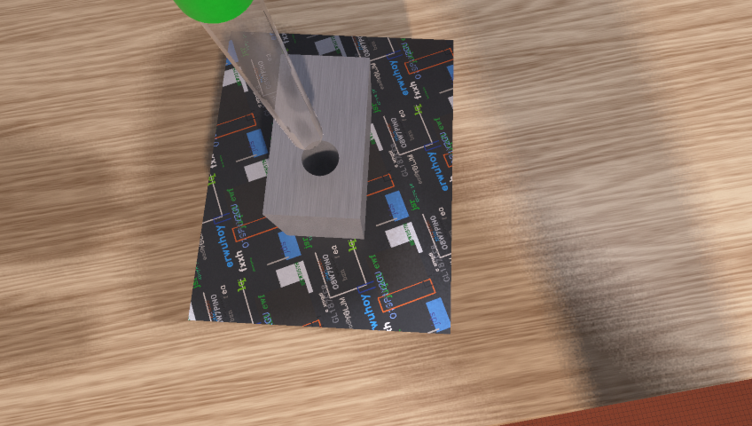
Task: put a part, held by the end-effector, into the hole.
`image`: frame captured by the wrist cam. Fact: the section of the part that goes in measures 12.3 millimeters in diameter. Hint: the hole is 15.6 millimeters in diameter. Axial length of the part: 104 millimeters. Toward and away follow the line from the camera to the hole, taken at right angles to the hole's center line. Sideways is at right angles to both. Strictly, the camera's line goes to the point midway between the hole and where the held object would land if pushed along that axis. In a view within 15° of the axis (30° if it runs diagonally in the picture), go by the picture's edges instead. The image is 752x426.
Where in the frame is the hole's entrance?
(320, 158)

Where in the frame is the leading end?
(307, 134)

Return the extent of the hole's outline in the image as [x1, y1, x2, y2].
[301, 140, 338, 175]

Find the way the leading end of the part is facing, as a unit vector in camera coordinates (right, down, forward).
[0.01, 0.11, 0.99]

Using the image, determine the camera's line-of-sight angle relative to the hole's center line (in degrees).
22°

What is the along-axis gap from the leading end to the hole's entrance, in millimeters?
18.5 mm

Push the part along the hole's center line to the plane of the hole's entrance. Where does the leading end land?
(314, 152)

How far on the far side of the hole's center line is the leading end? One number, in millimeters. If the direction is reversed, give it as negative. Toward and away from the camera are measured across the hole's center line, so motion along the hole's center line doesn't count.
3.2

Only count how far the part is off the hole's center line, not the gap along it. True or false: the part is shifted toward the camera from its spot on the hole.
False

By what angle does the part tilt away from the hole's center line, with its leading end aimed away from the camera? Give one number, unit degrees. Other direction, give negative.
7

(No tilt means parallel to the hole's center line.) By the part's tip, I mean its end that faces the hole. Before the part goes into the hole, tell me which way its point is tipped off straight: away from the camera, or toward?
Away

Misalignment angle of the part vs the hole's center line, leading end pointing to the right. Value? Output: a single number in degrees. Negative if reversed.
3

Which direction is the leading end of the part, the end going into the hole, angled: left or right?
right

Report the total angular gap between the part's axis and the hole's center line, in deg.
7°
